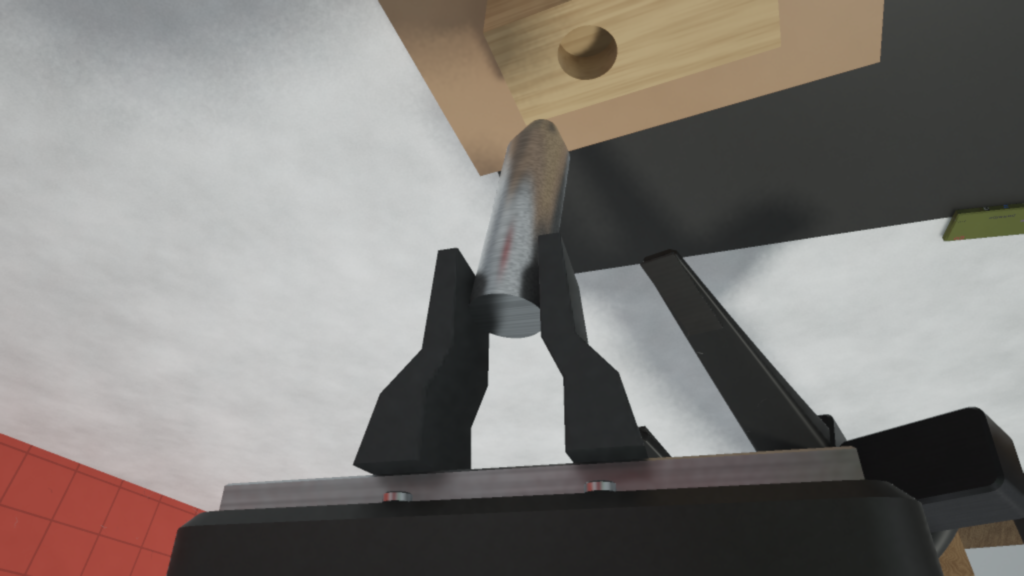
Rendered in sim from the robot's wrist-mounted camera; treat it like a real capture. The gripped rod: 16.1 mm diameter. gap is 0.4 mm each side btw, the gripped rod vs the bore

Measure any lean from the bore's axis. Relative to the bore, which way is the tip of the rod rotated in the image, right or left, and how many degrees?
Right, 6.7 degrees
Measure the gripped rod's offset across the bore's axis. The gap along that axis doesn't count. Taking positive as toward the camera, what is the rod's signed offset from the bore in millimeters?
-3.9 mm
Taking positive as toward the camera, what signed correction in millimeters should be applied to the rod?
+3.9 mm
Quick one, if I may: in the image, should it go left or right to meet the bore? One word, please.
right
